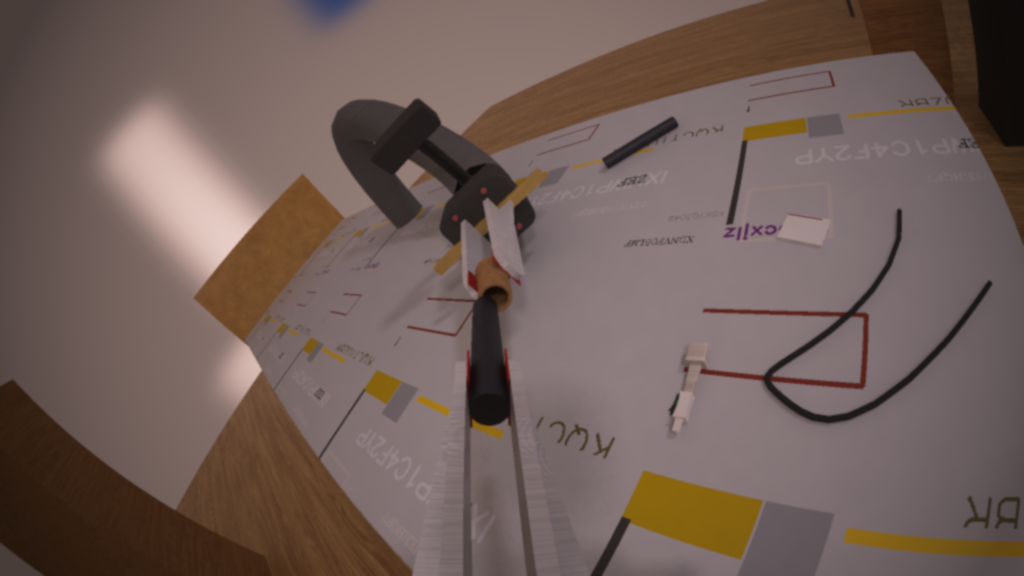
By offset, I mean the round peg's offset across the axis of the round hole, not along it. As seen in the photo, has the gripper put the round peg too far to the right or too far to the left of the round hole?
It has put it too far to the left.
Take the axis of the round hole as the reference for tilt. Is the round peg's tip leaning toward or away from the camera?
It's leaning away from the camera.
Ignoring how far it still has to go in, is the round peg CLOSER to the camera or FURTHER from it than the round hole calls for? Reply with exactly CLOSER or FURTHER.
FURTHER
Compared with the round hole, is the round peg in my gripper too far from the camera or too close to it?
It's too far from the camera.
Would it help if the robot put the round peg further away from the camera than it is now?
No
